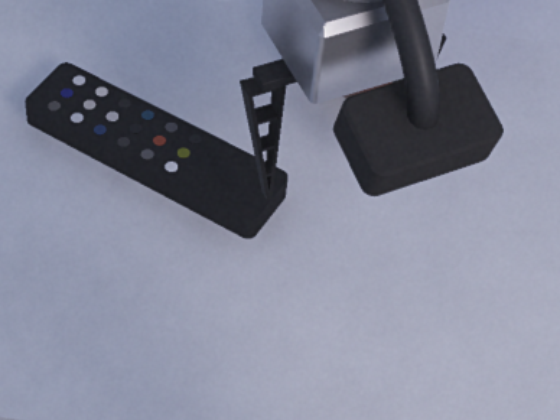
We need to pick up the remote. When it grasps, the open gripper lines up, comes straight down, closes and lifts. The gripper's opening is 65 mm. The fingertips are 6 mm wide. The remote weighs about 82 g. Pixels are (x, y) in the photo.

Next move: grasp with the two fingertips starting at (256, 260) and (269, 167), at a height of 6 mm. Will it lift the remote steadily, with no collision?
No.
